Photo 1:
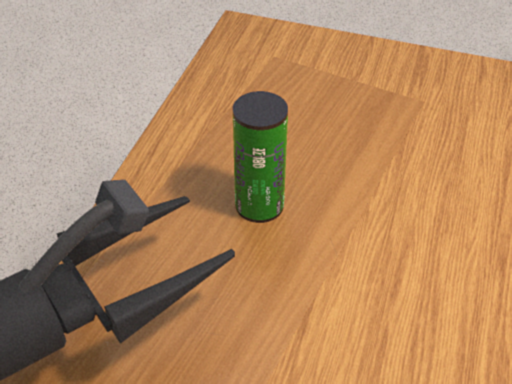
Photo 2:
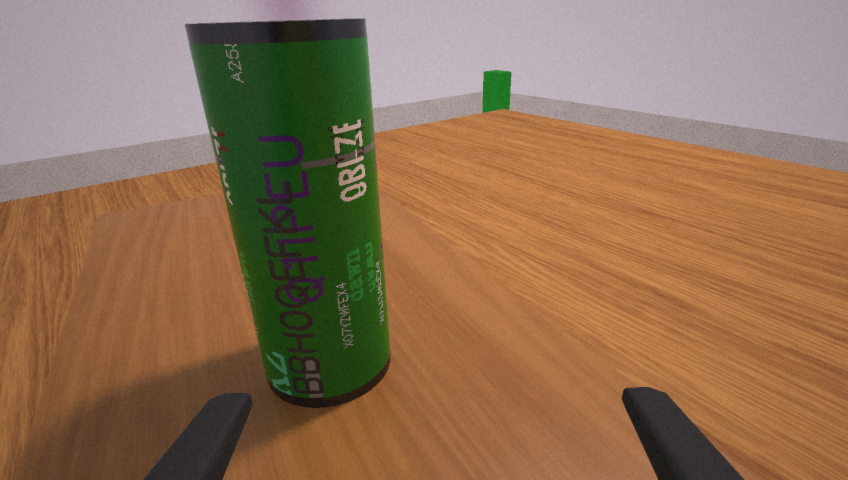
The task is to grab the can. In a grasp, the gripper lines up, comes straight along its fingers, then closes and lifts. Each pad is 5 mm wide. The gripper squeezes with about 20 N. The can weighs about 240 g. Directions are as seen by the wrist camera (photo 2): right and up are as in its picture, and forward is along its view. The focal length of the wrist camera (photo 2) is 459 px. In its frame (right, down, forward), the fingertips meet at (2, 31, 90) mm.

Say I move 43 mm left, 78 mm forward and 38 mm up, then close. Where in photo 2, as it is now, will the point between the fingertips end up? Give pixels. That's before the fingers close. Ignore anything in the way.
(312, 220)

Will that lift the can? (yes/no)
yes
